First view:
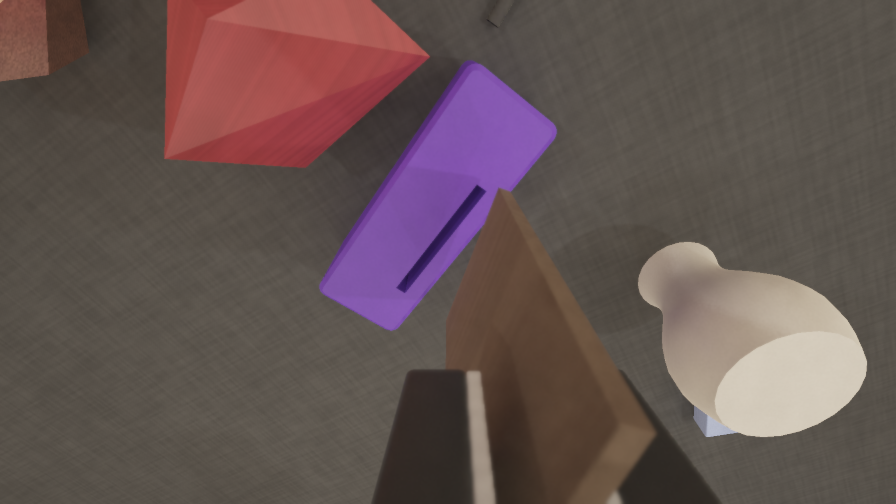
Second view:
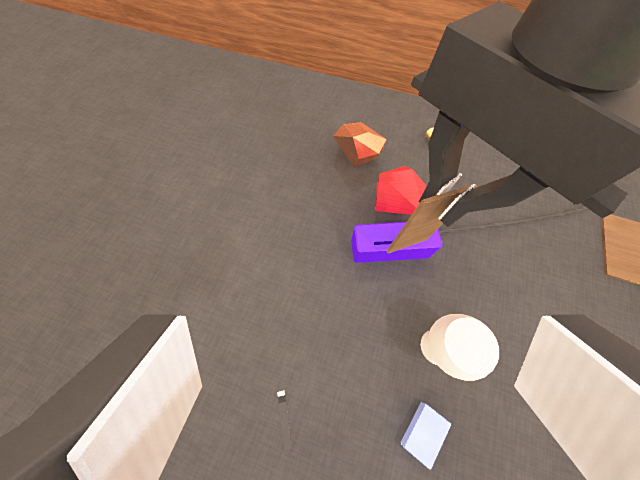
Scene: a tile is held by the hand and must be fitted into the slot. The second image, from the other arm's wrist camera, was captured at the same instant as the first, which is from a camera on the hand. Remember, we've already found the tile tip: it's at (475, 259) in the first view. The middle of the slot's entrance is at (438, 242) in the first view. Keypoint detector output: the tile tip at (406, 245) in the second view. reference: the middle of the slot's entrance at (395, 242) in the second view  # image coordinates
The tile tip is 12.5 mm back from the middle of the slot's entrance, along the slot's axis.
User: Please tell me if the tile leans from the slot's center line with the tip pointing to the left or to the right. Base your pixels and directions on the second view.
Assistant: Left
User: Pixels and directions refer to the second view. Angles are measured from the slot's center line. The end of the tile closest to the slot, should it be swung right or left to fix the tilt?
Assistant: It should be swung right.
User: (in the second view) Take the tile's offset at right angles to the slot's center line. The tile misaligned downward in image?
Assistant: Yes
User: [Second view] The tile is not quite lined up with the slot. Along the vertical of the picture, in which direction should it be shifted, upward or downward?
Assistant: Upward
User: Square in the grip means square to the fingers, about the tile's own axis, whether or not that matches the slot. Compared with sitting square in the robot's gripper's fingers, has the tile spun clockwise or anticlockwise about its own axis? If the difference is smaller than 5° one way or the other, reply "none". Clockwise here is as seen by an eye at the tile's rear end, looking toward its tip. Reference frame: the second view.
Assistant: Clockwise
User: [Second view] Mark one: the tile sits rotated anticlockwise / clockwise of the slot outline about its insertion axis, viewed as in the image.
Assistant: anticlockwise
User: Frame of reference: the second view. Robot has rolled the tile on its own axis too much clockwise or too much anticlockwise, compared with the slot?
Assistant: anticlockwise
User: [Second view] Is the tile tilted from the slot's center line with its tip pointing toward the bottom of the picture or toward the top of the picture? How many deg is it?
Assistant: Down, 2.8°
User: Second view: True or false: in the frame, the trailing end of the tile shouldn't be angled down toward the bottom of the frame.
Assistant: False
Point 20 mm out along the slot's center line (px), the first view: (437, 271)
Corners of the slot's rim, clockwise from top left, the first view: (477, 184), (486, 191), (405, 293), (396, 288)
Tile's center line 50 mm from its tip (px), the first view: (492, 358)
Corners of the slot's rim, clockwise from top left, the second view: (373, 241), (416, 239), (417, 242), (374, 245)
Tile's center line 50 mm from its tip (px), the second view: (427, 220)
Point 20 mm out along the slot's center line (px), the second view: (400, 234)
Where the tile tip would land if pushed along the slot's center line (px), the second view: (403, 249)
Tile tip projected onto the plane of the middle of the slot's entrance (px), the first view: (473, 242)
